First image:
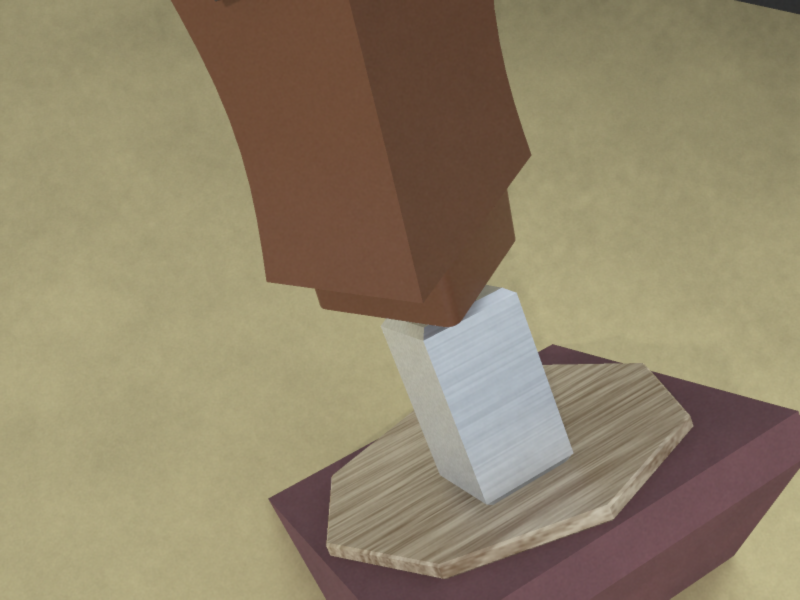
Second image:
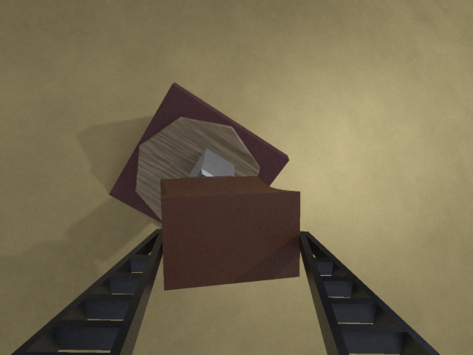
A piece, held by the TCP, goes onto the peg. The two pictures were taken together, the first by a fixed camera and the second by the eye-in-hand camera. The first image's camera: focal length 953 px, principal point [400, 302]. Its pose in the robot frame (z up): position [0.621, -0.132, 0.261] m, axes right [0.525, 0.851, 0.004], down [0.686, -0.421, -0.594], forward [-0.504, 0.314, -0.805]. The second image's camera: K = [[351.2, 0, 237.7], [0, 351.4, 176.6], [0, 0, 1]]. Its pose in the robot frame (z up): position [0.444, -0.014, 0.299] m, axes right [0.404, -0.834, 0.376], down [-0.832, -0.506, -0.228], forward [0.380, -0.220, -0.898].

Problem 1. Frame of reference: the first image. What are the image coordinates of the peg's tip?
[443, 302]
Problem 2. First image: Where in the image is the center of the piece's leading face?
[419, 272]
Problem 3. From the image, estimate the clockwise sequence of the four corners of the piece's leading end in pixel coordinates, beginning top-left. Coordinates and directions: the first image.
[388, 224], [519, 236], [456, 329], [315, 308]
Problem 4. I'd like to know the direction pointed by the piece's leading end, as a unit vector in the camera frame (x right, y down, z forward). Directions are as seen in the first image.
[0.21, 0.80, 0.57]
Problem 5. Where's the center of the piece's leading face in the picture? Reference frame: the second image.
[207, 204]
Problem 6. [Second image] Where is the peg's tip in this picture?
[207, 194]
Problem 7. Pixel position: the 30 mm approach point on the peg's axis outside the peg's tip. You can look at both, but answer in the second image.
[203, 217]
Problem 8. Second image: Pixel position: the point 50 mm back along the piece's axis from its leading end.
[221, 222]
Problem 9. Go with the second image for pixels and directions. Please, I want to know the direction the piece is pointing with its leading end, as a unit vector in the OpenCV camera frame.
[-0.22, -0.11, 0.97]
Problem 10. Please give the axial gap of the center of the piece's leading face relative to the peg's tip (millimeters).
9 mm
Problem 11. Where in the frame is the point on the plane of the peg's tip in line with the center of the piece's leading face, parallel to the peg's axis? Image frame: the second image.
[208, 198]
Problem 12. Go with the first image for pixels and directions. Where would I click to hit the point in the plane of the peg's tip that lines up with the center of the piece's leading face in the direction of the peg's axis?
[431, 305]
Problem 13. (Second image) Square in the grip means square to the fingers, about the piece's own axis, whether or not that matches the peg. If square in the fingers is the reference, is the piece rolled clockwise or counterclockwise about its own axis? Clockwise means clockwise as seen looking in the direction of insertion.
Counterclockwise
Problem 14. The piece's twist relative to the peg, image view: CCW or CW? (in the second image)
CCW
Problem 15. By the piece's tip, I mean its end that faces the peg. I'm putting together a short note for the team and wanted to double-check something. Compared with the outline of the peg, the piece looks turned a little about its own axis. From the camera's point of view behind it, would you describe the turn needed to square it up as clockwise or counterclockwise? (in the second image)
Clockwise
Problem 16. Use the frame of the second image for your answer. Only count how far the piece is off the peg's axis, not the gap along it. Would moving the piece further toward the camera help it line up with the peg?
Yes
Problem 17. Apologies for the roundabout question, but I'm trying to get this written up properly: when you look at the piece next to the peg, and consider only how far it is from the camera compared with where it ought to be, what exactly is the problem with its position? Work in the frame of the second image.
It's too far from the camera
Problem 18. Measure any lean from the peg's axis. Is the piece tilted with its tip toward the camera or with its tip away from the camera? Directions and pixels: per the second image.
It's tilted 19° with its tip away from the camera.
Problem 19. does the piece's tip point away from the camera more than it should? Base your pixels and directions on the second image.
yes
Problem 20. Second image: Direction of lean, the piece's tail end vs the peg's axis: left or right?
Right
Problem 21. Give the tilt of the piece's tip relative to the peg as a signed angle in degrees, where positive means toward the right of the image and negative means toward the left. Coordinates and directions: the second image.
-9°
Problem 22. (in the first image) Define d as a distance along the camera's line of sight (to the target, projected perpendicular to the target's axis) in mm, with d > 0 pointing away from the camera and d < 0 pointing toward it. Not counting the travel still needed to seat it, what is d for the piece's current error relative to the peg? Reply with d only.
1
